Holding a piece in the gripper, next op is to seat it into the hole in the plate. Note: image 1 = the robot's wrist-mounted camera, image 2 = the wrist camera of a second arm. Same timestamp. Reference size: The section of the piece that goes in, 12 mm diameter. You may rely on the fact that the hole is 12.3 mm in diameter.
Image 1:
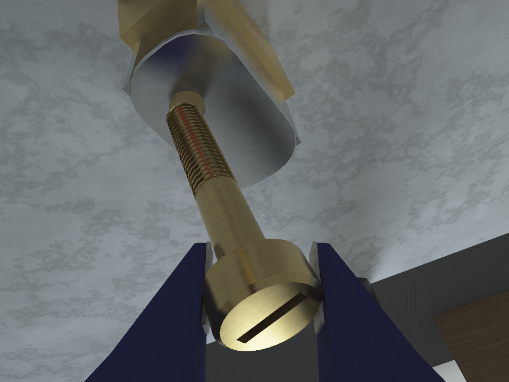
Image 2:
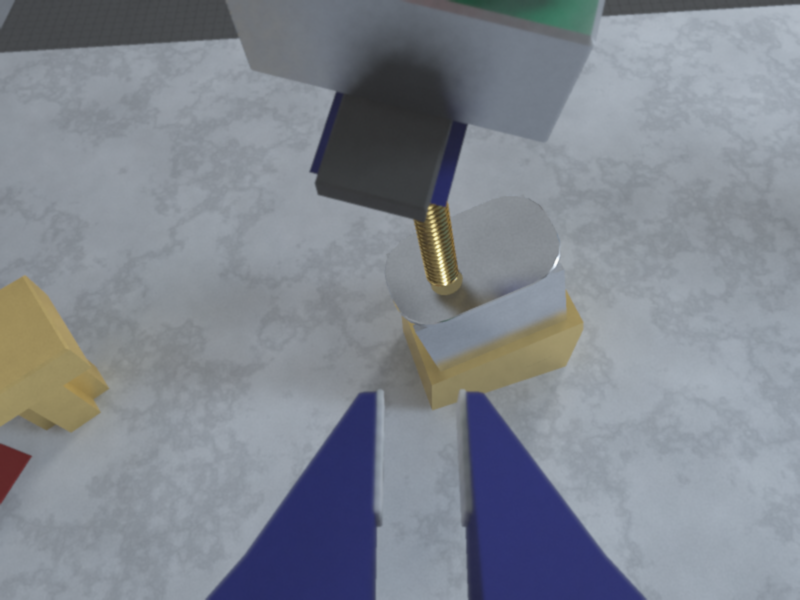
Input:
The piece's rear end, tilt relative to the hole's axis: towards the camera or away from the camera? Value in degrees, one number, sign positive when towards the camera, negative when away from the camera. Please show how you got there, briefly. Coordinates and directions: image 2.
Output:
If it were straight, the piece would be seen about 30° from end-on
It's seen about 40° from end-on
Its rear end leans 40 - 30 = 10° away from the camera, so its leading end points towards the camera
=> -10

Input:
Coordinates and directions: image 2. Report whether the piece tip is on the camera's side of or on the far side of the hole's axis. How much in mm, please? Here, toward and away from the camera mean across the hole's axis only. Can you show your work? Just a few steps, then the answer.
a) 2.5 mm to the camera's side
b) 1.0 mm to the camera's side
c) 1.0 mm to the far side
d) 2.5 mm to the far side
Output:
Image 2: leading end at x=442, y=274, hole at x=445, y=279
Image 1: leading end at x=184, y=117, hole at x=187, y=107
Let g be the gap along the axis, d the offset away from image 2's camera, and s the offset to the right in image 2
s ≈ -0.4 mm
In image 2 it looks 2.2 mm out along the axis: 0.48 g + 0.88 d = 2.2
In image 1 it looks 3.3 mm out along the axis: 0.47 g - 0.6 d + 0.65 s = 3.3
Solving: g = 6.3 mm, d = -1.0 mm
=> b

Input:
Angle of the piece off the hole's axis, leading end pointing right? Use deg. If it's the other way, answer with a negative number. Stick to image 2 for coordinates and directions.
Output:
-8

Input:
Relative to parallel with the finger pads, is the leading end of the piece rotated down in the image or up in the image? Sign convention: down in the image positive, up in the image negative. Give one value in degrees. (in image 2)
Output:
+19

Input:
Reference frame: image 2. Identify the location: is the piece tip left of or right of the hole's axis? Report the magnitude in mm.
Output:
0.4 mm left

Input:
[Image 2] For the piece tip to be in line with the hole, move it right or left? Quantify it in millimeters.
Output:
0.4 mm right
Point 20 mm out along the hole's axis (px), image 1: x=186, y=138
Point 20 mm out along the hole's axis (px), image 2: x=434, y=253
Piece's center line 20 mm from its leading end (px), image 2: x=435, y=235
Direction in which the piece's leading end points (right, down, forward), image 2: [0.17, 0.59, 0.79]
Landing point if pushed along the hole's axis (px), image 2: x=445, y=282
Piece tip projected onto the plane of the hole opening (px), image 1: x=184, y=108
